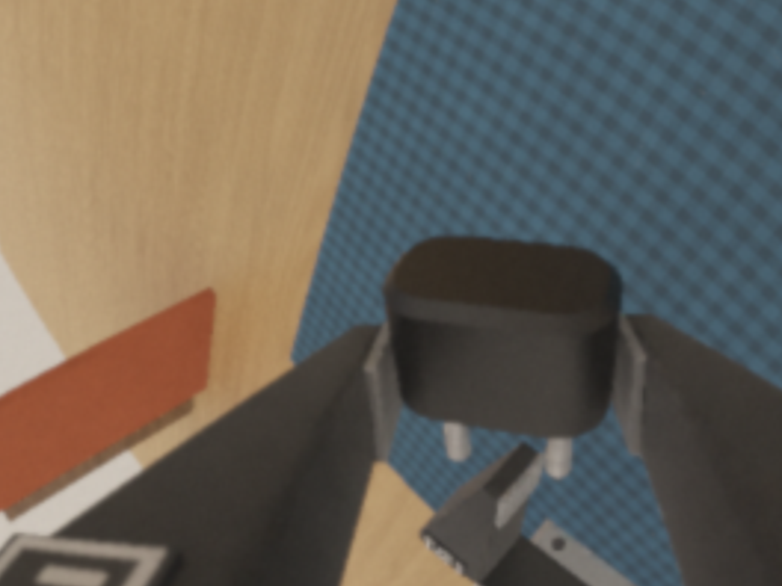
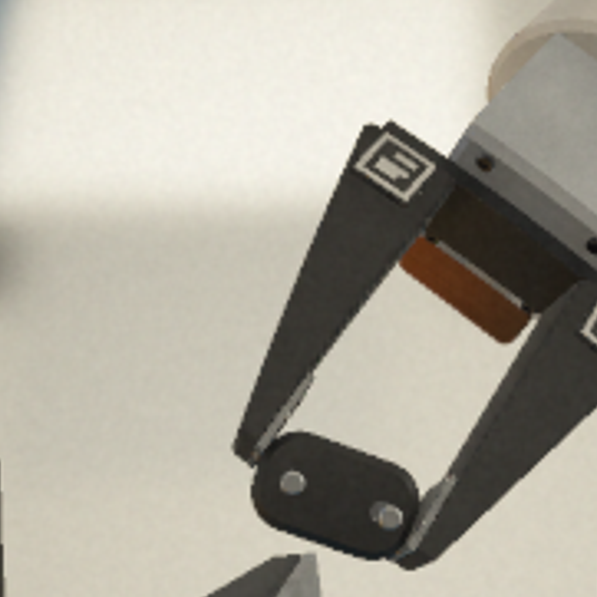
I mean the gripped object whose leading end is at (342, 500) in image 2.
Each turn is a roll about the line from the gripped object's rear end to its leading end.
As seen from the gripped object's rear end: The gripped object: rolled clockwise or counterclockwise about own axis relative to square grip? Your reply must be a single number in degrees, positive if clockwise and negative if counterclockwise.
15
